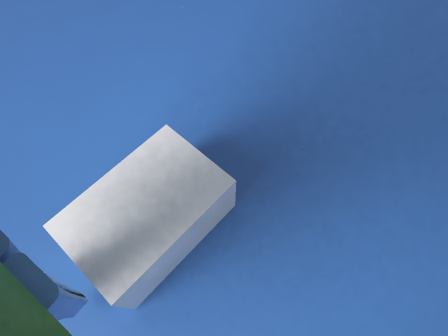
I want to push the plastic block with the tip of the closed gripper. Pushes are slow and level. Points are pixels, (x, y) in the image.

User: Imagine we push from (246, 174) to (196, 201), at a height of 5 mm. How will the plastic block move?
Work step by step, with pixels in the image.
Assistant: In the image, it goes mostly left.
The center of mass is at (151, 214). Projected to the push's height, it's at (156, 221).
The push's line passes through the center of mass.
Pushing left, through the center of mass, slides it with almost no turn.
Answer: It slides along with almost no turn.
